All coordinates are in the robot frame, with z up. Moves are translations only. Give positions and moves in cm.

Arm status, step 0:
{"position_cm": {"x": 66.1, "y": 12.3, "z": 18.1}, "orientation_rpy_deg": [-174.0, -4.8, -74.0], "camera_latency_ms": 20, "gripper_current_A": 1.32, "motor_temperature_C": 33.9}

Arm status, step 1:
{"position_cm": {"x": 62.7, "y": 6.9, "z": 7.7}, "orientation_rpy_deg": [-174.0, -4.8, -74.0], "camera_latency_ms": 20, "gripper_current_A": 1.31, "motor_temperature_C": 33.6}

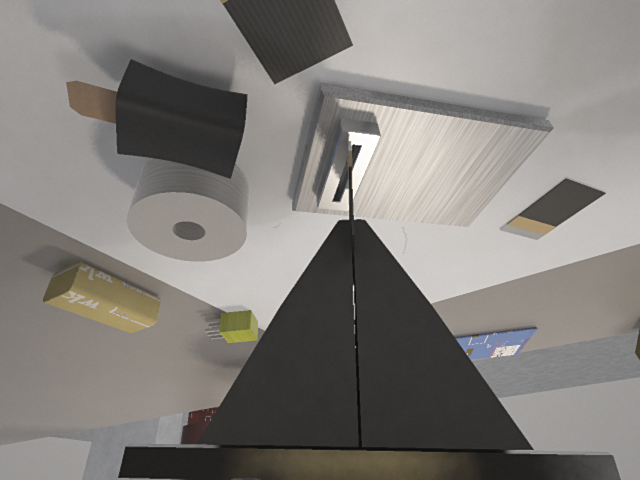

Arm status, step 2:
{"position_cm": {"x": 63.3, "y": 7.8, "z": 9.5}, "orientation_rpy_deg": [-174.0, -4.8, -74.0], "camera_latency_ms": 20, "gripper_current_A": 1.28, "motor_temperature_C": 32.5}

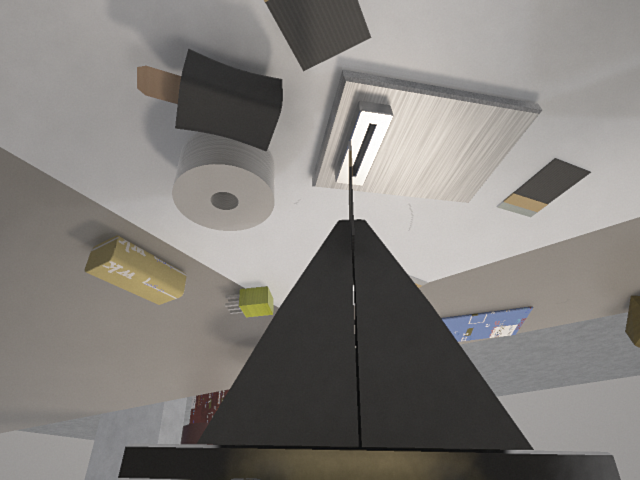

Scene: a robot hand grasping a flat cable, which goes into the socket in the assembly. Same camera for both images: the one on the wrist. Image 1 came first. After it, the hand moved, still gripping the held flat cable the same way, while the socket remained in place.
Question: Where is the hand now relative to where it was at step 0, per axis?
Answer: {"x": -2.8, "y": -4.5, "z": -8.6}
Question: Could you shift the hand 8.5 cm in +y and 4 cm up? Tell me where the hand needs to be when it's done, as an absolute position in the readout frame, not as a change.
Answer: {"x": 63.3, "y": 16.3, "z": 13.5}
